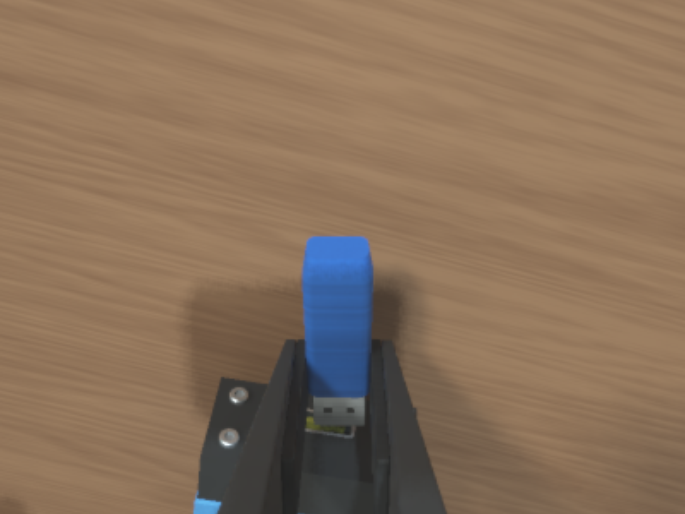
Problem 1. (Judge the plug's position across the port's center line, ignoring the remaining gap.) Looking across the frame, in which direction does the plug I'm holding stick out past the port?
To the right.

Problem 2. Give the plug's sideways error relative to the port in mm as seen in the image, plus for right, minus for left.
+2.8 mm

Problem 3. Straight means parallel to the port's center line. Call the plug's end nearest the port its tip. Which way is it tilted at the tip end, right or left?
right

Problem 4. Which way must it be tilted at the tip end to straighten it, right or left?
left

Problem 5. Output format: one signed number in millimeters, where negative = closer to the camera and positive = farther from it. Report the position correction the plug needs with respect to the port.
1.0

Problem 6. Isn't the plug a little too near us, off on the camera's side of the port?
Yes
